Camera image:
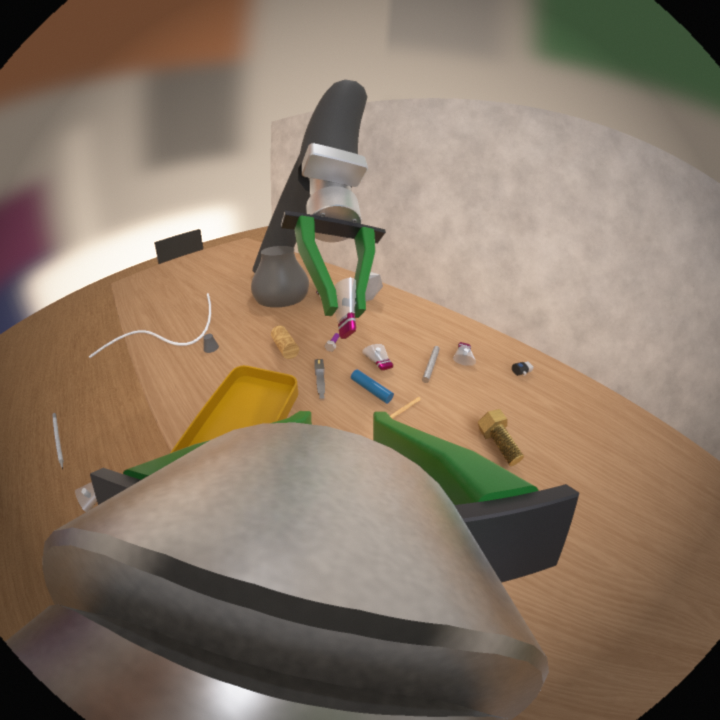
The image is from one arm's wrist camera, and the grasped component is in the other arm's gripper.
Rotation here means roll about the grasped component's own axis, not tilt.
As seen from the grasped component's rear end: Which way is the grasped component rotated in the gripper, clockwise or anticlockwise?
Anticlockwise
